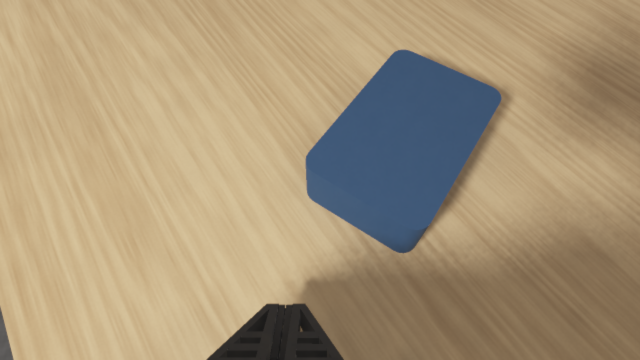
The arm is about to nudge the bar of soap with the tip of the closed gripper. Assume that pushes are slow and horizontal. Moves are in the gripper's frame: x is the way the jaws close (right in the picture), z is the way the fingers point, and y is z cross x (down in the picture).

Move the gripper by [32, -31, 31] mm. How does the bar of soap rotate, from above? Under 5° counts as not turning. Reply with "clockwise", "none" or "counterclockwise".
none

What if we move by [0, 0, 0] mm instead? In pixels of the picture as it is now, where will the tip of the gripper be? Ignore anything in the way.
[286, 310]

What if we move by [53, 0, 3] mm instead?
[443, 306]
